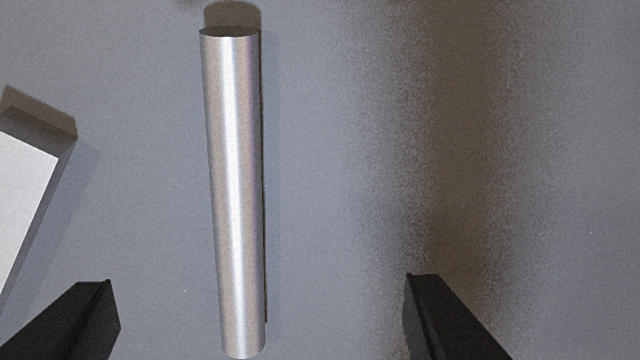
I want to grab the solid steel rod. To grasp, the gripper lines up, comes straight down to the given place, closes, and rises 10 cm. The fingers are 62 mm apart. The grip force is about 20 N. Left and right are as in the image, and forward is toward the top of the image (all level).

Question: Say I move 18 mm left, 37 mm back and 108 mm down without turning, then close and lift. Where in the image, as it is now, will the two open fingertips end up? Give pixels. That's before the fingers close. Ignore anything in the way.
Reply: (165, 207) and (311, 204)

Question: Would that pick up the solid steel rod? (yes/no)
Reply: yes

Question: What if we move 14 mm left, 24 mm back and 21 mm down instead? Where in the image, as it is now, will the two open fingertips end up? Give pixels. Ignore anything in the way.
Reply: (104, 323) and (333, 318)

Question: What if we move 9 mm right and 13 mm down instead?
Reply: (172, 267) and (433, 262)

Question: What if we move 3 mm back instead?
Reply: (118, 315) and (402, 308)

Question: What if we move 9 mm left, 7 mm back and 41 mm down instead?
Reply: (131, 229) and (345, 225)
